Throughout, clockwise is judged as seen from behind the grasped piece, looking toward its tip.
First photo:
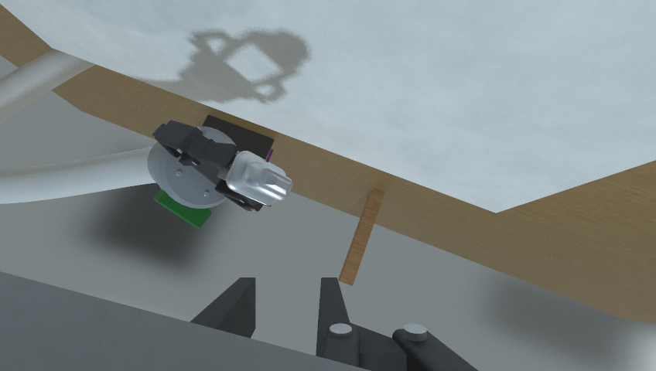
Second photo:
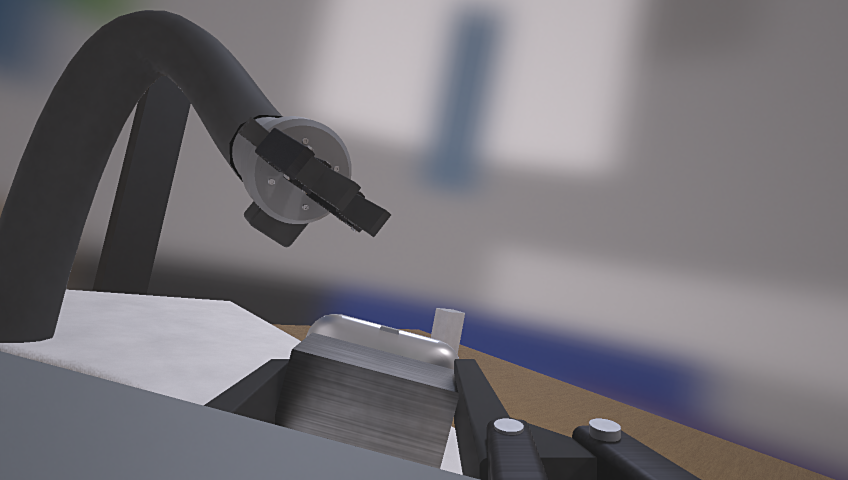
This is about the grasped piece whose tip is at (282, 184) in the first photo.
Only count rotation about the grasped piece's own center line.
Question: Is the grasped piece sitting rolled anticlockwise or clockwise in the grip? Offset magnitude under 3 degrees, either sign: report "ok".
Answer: clockwise
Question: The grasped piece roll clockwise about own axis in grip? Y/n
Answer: yes
